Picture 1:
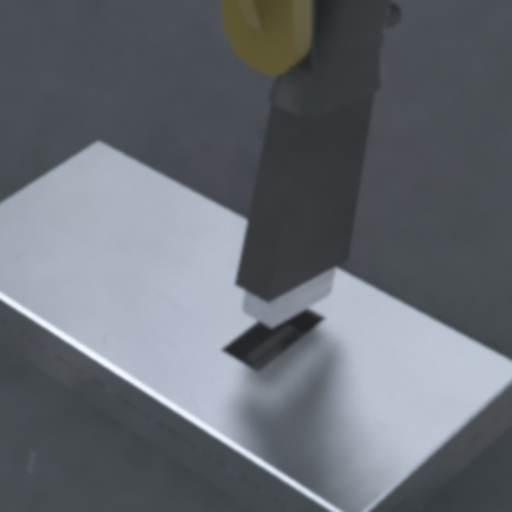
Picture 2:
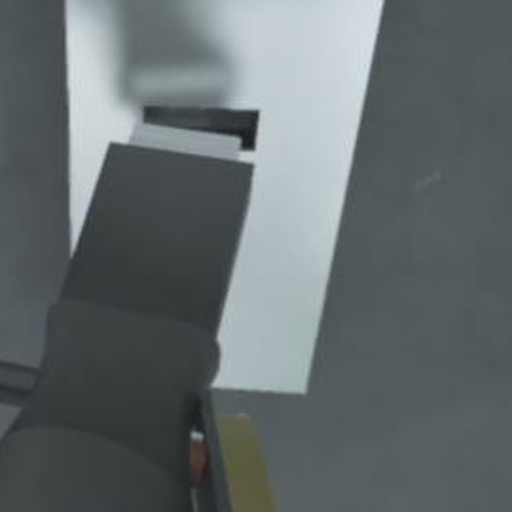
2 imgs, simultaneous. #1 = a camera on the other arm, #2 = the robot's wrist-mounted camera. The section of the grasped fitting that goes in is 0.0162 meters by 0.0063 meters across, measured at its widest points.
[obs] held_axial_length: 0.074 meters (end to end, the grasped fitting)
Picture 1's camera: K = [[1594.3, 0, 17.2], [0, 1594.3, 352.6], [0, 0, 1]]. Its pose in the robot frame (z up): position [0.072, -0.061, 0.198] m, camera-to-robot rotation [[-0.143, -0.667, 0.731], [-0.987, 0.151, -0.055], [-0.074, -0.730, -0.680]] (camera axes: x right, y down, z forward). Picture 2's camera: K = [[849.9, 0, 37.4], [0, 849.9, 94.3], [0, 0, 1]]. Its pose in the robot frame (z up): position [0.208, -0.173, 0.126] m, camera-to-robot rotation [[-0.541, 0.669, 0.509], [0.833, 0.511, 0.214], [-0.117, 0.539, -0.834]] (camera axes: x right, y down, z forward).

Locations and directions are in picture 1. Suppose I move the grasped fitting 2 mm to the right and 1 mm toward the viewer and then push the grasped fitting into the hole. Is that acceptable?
Not yet. That move goes the wrong way. Swing the grasped fitting's back end 6° to the left and 9° toward the viewer, pivoting on its leading end. Shift the grasped fitting 2 mm to the left and 1 mm toward the viewer. Then push it straight in.
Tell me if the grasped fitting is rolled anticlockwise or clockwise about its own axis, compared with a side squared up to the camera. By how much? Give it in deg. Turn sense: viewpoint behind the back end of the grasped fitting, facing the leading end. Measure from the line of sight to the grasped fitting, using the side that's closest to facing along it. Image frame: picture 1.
clockwise, 33°
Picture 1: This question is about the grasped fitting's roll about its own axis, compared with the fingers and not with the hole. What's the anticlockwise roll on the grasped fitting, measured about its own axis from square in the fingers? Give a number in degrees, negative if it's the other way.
0
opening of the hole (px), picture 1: [273, 333]
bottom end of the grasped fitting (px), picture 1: [286, 304]
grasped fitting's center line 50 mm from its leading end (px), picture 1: [336, 27]
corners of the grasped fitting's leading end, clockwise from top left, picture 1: [243, 312], [300, 281], [328, 296], [271, 328]
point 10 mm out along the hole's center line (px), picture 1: [275, 289]
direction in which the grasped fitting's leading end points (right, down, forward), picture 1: [-0.05, 0.82, 0.57]
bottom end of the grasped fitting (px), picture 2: [186, 145]
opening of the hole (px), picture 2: [199, 129]
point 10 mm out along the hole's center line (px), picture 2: [202, 167]
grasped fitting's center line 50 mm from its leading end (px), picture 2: [110, 415]
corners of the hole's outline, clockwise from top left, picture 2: [146, 108], [257, 111], [252, 149], [144, 145]
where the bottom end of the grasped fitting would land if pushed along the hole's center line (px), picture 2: [185, 125]
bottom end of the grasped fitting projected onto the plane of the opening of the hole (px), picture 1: [285, 328]
